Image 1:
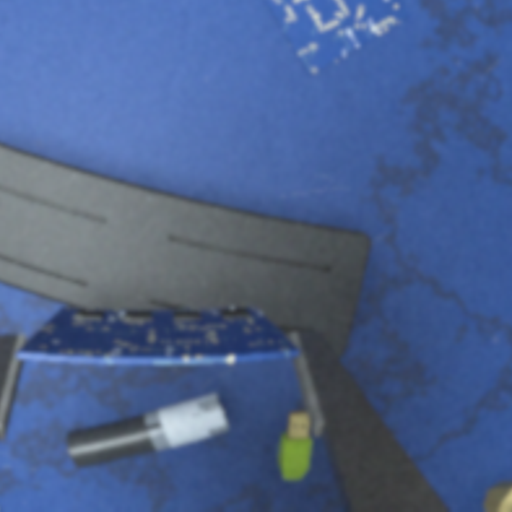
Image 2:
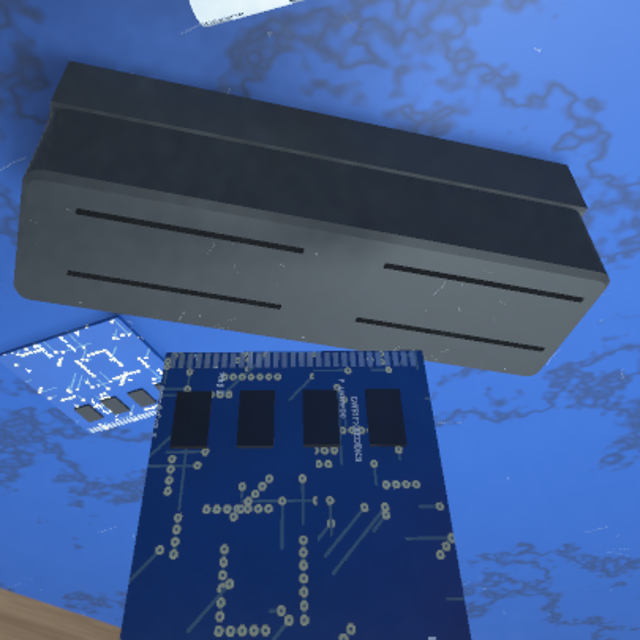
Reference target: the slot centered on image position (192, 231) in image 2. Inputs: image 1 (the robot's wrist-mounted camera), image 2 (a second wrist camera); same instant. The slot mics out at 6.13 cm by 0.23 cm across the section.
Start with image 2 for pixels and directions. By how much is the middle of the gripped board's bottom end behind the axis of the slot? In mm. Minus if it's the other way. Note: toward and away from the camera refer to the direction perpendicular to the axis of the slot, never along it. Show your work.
Image 2: leading end at x=294, y=352, slot at x=192, y=231
Image 1: leading end at x=157, y=311, slot at x=233, y=319
Let g be the gap along the axis, d the offset away from image 2's camera, and s the offset to the right in image 2
s ≈ 27.4 mm
In image 2 it looks 24.7 mm out along the axis: 0.76 g + 0.65 d - 0.06 s = 24.7
In image 1 it looks -14.5 mm out along the axis: 0.21 g - 0.8 d - 0.57 s = -14.5
Solving: g = 29.3 mm, d = 6.3 mm
So: 6.3
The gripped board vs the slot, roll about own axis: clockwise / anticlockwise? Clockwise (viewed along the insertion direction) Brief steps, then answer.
Across its leading end, its midline runs from x=170, y=354 to x=417, y=351
Matched to the slot, that would run from x=171, y=334 to x=410, y=370
So it's rolled about 15° anticlockwise
So: Anticlockwise
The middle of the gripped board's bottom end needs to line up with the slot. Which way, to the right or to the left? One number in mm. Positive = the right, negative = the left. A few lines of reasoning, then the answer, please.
Leading end at x=294, y=352, slot at x=192, y=231
Gap along the axis ≈ 29.1 mm
Pushed straight in, it lands at x=293, y=253
Its miss has a component of 102.3 px to the right
Scale that way ≈ 3.73 px/mm
Offset = 102.3 / 3.73 = 27.4 mm
So: -27.4
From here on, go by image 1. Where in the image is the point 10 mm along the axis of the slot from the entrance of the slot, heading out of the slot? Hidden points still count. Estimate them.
x=236, y=323
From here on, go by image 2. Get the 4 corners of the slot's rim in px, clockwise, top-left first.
x=77, y=208, x=304, y=248, x=301, y=253, x=76, y=214
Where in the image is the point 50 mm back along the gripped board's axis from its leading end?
x=295, y=615
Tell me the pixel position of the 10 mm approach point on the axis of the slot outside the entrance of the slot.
x=188, y=262
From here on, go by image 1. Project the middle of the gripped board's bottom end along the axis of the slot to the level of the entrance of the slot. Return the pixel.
x=157, y=298
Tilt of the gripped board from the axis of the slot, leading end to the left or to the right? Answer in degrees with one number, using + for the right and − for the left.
0
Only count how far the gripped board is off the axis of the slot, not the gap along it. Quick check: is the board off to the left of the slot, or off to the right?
It's off to the left.
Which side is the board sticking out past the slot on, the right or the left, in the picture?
left
